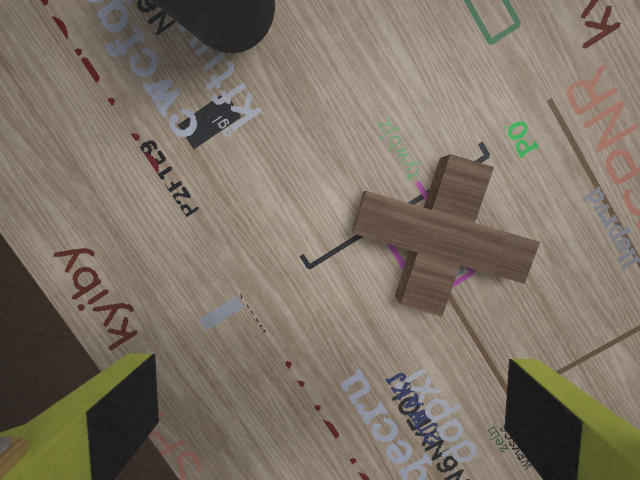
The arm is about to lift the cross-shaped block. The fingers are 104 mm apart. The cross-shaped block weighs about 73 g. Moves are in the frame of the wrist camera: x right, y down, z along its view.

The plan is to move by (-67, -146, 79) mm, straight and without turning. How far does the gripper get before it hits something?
All the way

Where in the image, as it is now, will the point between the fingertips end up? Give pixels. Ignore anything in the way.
(197, 47)

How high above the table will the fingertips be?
59 mm

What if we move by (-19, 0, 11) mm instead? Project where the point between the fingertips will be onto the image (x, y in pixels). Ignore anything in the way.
(272, 376)

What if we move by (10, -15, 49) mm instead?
(349, 309)
